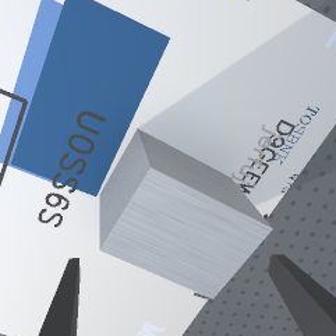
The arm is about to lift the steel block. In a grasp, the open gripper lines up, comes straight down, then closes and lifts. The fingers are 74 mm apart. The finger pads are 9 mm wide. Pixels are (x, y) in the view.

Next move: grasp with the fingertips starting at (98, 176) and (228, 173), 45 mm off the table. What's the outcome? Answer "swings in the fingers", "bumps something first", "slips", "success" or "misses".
slips
